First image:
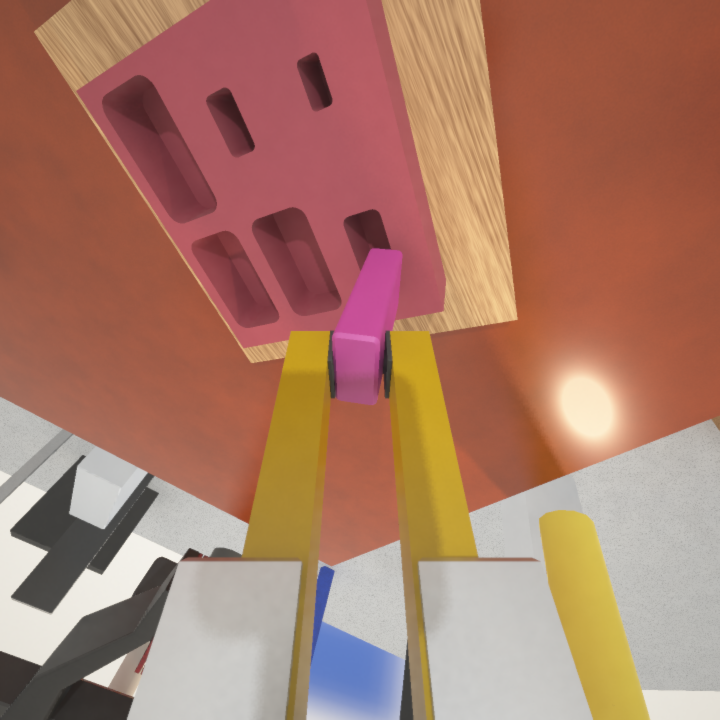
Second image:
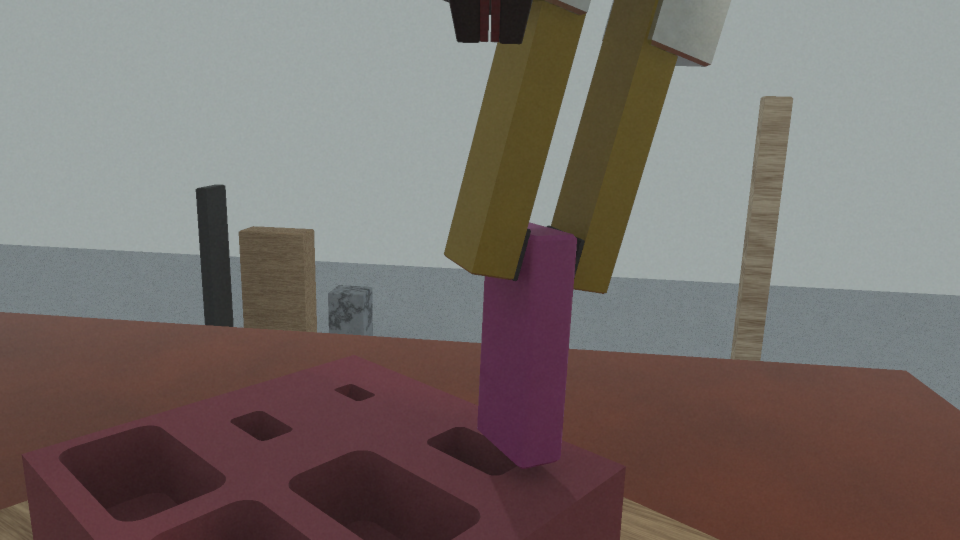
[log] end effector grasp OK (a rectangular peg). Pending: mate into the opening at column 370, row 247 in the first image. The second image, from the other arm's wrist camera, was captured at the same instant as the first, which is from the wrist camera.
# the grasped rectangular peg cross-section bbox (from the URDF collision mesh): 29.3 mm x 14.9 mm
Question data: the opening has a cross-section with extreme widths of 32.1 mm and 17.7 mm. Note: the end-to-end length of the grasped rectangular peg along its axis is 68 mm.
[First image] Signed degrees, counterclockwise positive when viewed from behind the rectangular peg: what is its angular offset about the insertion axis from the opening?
-20.6
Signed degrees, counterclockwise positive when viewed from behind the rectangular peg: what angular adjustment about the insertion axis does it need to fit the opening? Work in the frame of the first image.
+20.6
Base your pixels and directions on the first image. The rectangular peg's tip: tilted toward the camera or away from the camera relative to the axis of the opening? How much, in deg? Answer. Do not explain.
1.1° away
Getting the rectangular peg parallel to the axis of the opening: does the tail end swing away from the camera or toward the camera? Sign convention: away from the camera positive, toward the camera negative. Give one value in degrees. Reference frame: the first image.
1.1
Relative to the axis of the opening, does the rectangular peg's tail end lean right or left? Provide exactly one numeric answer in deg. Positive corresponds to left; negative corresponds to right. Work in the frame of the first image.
-1.3
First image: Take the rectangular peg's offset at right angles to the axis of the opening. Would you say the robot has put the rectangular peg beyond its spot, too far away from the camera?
Yes
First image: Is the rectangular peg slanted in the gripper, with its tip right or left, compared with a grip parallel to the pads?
right
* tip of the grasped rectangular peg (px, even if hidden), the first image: [384, 278]
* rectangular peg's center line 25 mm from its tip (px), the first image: [376, 305]
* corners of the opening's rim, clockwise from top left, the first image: [340, 218], [378, 207], [399, 274], [364, 282]
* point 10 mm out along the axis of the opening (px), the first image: [366, 256]
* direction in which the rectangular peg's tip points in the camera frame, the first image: [0.19, -0.62, 0.76]
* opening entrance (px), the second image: [476, 449]
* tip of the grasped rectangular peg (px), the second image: [516, 445]
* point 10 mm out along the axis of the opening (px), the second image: [477, 420]
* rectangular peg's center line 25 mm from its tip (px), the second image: [521, 369]
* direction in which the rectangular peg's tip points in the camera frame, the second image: [-0.05, 0.98, 0.20]
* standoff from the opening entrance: 5.3 mm
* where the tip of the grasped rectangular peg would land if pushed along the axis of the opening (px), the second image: [516, 461]
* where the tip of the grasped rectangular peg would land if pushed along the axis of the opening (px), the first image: [386, 273]
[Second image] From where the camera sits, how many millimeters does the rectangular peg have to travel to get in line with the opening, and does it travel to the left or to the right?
12.8 mm, to the left
